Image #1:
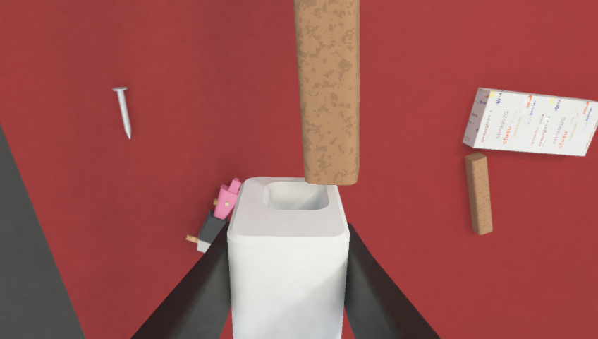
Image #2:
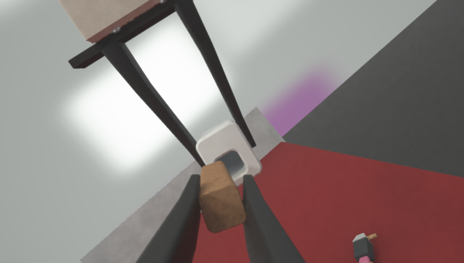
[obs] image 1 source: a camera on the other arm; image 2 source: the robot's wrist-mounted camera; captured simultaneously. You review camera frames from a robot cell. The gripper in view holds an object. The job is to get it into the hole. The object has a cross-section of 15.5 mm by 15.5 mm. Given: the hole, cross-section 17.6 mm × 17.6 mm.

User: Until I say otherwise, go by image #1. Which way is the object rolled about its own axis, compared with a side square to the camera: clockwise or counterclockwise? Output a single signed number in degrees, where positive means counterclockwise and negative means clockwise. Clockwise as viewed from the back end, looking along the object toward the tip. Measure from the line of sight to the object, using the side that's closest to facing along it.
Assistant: -8
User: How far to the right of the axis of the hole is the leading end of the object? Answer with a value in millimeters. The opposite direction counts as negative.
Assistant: 11.2
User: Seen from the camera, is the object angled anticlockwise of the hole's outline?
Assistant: No
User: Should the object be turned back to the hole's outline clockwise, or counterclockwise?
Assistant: counterclockwise
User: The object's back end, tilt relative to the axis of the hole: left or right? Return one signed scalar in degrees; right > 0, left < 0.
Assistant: -5
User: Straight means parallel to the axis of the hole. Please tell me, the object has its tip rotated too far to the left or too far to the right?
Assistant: Too far to the right.
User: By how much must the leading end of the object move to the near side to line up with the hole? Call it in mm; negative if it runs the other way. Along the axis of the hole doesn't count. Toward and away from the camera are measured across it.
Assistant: -1.5
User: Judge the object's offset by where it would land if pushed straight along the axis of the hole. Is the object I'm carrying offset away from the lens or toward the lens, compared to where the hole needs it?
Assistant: It's offset toward the lens.
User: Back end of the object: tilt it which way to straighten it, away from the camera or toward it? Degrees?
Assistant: Away from the camera, 3°
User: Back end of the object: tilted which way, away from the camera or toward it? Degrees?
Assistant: Toward the camera, 3°
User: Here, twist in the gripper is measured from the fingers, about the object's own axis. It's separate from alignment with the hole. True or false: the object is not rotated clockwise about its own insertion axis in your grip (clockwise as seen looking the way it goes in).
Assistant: True
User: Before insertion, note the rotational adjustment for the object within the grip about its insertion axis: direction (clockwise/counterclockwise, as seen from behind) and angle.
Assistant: Clockwise, 19°
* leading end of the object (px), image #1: (332, 174)
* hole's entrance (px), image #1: (295, 194)
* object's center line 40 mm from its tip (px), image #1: (328, 35)
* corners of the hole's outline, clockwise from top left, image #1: (269, 183), (321, 183), (325, 207), (266, 207)
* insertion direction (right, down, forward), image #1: [-0.02, 0.92, 0.39]
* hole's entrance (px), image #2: (230, 166)
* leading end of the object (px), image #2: (215, 174)
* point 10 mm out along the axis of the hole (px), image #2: (231, 169)
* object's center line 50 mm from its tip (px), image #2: (218, 189)
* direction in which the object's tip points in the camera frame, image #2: [-0.08, -0.02, 1.00]
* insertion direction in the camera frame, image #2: [-0.03, -0.10, 0.99]
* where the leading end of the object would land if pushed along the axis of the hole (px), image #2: (215, 171)
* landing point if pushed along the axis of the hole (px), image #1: (331, 198)
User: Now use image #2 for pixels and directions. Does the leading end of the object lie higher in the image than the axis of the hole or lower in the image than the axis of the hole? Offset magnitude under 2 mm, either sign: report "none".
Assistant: lower
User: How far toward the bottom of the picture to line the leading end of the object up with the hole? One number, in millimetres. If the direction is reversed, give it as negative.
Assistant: -3.8
